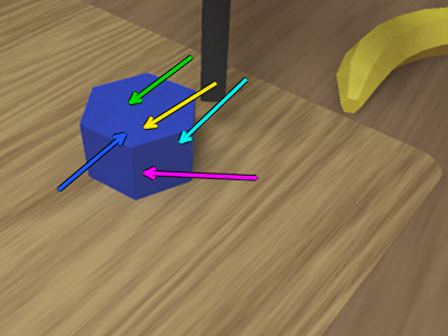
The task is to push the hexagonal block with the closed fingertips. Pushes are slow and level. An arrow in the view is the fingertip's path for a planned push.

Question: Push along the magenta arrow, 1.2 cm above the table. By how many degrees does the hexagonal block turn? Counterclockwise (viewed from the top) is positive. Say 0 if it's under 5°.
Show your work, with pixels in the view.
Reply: The push goes from (255, 177) to (145, 172).
In the view, it goes mostly left.
The center of mass is at (141, 133). Projected to the push's height, it's at (142, 141).
The push's line passes below the center of mass.
Pushing left, below the center of mass, turns it clockwise.
Answer: -28
